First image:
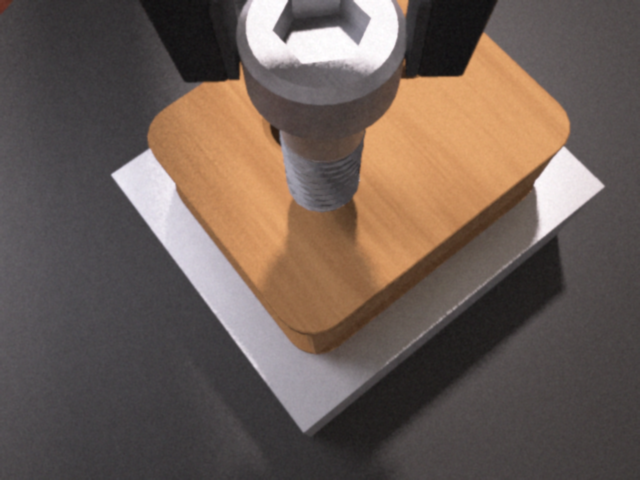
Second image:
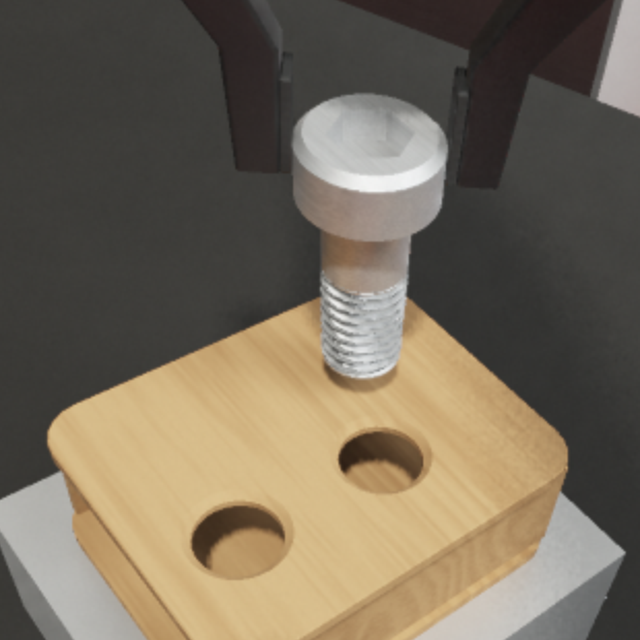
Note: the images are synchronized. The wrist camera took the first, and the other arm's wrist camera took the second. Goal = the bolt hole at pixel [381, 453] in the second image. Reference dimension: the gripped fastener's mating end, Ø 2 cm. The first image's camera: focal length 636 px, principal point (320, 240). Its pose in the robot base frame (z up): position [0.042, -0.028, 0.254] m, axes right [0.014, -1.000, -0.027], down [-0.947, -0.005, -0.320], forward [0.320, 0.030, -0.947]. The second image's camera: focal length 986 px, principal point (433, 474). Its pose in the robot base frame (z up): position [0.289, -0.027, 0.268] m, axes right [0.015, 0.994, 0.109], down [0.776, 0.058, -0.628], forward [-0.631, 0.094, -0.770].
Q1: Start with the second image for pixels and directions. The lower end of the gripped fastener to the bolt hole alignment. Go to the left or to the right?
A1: Right

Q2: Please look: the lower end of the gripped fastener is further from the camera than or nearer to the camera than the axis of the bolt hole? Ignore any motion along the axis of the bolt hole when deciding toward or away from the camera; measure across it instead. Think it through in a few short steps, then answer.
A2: The second image: tip at (360, 351), bolt hole at (381, 453)
The first image: tip at (322, 180), bolt hole at (303, 119)
Let g be the gap along the axis, d the offset away from the second image's camera, and s the offset to the right in the second image
s ≈ -7.1 mm
In the second image it looks 24.6 mm out along the axis: 0.65 g + 0.76 d + 0.02 s = 24.6
In the first image it looks -16.3 mm out along the axis: 0.49 g - 0.86 d + 0.13 s = -16.3
Solving: g = 10.3 mm, d = 23.7 mm
Answer: Further

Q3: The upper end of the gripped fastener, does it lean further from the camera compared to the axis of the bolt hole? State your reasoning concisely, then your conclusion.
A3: If it were straight, the gripped fastener would be seen about 46° from end-on
It's seen about 44° from end-on
Its upper end leans 46 - 44 = 2° nearer to the camera, so its tip points further from the camera
Answer: No

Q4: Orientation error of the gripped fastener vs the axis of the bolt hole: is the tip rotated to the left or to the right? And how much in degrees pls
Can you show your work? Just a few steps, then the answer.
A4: Tip at (360, 351)
50 mm back along its center line: (368, 183)
If it were straight, that would be at (373, 177)
The difference has a component of 4.4 px to the left
At about 4.85 px/mm, that's 4.4 / 4.85 = 0.9 mm
Its upper end leans asin(0.9 / 50) = 1° that way, so its tip points to the right
Answer: 1° right
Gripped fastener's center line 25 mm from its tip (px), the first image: (322, 131)
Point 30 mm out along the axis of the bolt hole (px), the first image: (297, 60)
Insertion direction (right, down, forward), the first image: [0.03, 0.32, 0.95]
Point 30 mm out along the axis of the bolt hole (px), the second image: (390, 364)
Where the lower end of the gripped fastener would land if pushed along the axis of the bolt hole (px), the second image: (358, 380)
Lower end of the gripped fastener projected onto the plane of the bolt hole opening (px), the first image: (323, 194)
